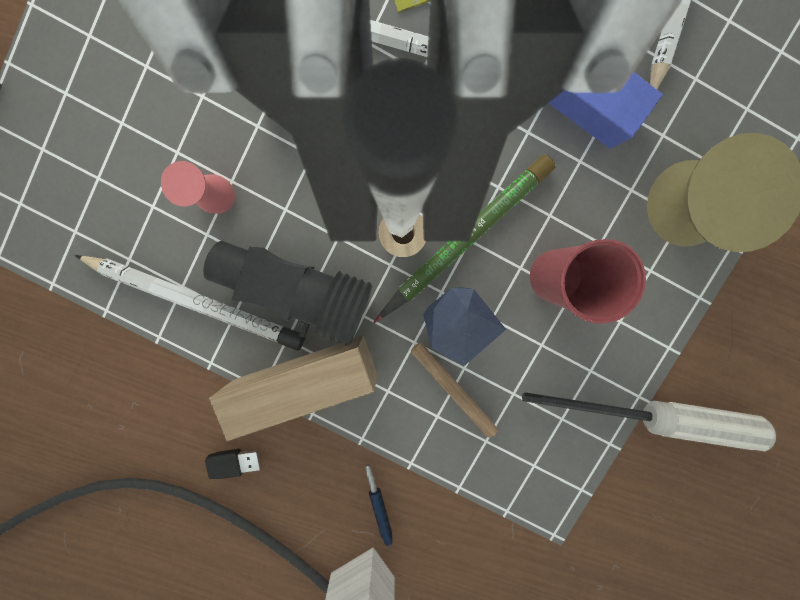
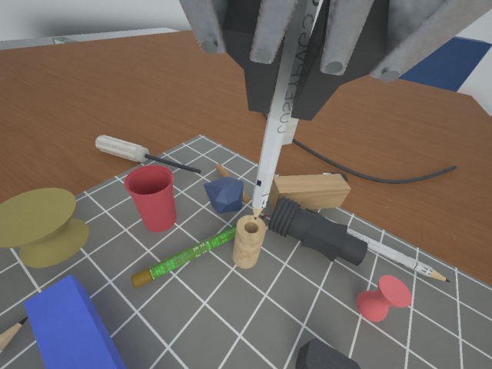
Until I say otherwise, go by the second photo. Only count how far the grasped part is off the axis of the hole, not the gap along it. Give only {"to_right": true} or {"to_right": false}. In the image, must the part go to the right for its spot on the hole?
{"to_right": false}
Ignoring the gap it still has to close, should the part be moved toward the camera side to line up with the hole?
No
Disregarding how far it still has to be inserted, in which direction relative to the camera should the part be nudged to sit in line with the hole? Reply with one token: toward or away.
away
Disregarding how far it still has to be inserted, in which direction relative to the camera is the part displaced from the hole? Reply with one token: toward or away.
toward
